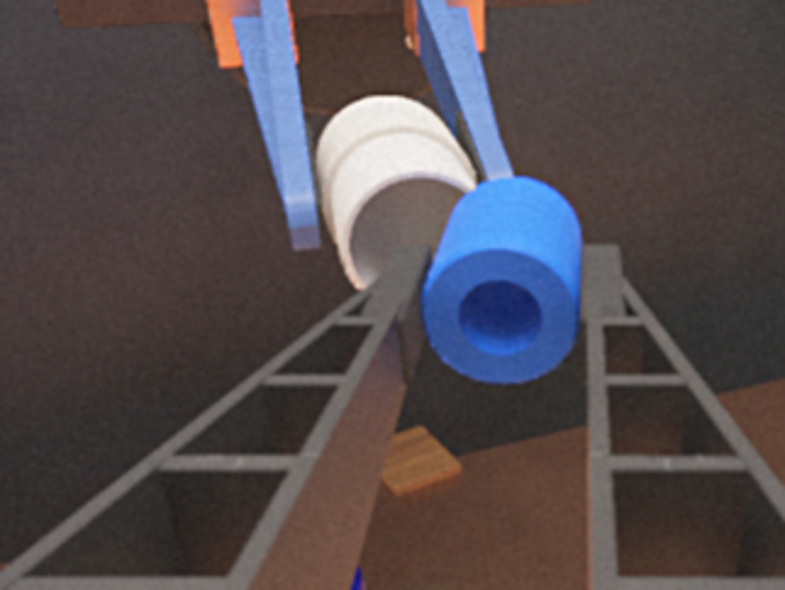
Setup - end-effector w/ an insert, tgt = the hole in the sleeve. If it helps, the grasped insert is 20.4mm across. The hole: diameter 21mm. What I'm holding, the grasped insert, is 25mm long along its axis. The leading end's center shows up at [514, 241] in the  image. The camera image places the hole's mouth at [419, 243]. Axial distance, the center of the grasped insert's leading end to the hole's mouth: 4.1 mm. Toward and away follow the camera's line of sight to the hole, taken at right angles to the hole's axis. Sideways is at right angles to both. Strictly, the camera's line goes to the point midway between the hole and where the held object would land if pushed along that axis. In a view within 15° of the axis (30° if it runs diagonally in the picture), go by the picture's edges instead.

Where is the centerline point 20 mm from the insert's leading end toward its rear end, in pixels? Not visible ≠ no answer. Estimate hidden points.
[503, 301]

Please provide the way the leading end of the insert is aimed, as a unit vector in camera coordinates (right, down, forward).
[0.00, -0.45, 0.89]

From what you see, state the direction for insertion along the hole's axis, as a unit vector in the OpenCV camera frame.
[-0.31, -0.42, 0.85]

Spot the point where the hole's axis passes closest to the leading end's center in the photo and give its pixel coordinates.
[424, 253]

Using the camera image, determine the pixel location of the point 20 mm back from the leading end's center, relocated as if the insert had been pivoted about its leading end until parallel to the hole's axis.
[551, 296]

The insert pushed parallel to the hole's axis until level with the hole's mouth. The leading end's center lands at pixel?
[507, 231]

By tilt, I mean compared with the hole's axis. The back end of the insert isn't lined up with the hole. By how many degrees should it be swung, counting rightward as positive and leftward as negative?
+17.0°

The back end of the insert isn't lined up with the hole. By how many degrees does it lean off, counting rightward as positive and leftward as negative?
-17.0°
